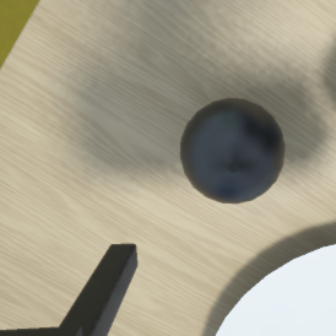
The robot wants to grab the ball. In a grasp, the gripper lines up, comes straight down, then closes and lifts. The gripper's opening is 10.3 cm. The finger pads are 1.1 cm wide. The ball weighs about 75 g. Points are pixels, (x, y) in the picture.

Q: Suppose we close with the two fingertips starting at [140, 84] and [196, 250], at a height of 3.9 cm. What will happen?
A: The fingers miss it, and close on air.
